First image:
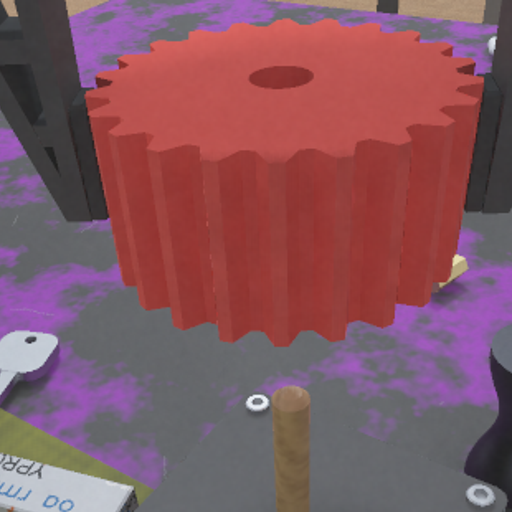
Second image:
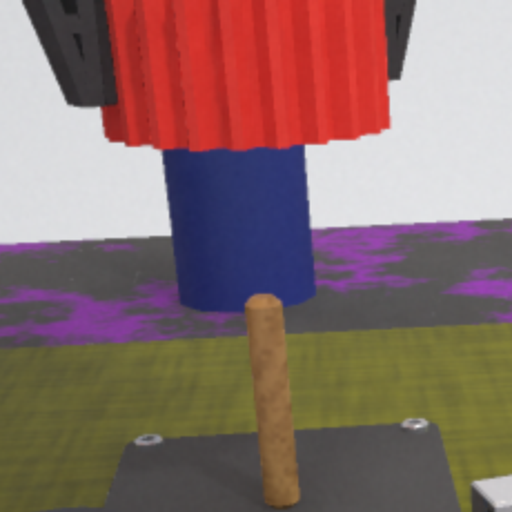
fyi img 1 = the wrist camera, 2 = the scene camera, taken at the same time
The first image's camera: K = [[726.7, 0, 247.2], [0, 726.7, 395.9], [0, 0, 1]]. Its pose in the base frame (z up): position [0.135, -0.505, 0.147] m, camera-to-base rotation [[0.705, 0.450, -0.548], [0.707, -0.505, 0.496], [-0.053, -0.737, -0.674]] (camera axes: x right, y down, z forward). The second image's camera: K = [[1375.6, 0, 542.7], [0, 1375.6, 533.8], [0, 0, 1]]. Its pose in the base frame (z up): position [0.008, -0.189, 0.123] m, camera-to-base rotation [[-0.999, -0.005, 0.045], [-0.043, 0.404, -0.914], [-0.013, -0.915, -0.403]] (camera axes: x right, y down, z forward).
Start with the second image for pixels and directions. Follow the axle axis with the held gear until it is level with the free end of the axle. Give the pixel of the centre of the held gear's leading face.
x=266, y=296
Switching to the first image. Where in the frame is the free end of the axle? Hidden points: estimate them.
x=290, y=392
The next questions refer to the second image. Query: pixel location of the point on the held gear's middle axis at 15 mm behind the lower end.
x=241, y=39
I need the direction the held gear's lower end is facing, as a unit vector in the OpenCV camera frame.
[0.01, 0.91, 0.40]
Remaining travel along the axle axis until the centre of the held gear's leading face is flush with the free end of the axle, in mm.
29.6 mm
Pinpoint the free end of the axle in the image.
x=262, y=296
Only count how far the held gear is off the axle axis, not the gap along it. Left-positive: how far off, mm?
-0.7 mm
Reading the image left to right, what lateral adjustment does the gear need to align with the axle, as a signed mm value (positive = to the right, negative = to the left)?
-0.7 mm
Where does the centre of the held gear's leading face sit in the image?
x=250, y=130
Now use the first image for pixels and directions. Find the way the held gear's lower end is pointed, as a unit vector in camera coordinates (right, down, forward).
[0.05, 0.74, 0.67]
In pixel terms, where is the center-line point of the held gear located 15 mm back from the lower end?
x=282, y=143
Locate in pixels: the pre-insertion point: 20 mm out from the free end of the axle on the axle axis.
x=289, y=298
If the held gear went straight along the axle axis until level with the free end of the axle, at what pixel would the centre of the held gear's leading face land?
x=287, y=390
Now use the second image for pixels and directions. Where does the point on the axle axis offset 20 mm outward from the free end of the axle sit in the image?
x=251, y=185
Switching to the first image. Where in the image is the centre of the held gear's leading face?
x=284, y=242
